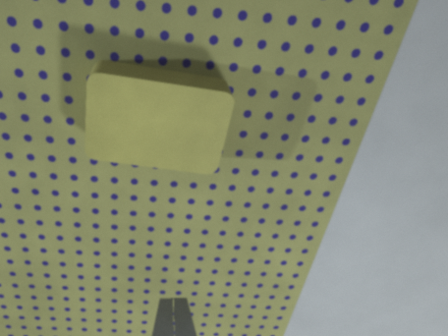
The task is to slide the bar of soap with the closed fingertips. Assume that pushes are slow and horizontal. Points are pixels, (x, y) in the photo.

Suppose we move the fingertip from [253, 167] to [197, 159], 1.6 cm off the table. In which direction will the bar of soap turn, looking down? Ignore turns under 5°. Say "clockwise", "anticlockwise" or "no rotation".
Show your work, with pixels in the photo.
In the photo, it goes mostly left.
The center of mass is at [157, 119].
The push's line passes below the center of mass.
Pushing left, below the center of mass, turns it clockwise.
Answer: clockwise
